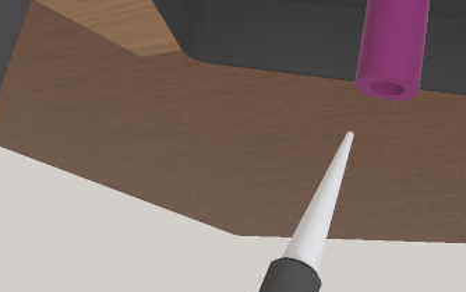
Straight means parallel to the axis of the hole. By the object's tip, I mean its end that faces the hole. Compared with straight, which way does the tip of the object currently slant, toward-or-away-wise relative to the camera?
Away from the camera
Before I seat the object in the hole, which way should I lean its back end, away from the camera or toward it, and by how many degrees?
Away from the camera, by 17 degrees.
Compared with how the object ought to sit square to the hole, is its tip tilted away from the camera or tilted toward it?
Away from the camera
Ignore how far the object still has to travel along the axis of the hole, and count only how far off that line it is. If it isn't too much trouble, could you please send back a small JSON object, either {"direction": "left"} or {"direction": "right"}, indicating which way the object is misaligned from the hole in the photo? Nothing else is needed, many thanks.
{"direction": "left"}
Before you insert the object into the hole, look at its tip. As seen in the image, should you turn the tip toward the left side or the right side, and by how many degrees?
The left side, 10 degrees
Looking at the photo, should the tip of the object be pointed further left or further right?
It should be pointed further left.
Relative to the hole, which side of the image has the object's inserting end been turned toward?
Right
